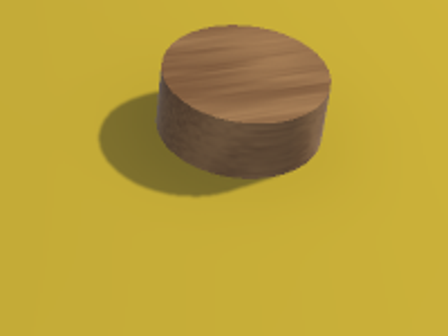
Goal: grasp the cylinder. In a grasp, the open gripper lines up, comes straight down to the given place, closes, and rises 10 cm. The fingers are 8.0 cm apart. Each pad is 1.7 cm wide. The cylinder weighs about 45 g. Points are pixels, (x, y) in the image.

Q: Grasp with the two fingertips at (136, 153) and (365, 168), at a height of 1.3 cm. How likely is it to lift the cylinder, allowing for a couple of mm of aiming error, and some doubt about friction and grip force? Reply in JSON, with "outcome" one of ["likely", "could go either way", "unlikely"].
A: {"outcome": "unlikely"}
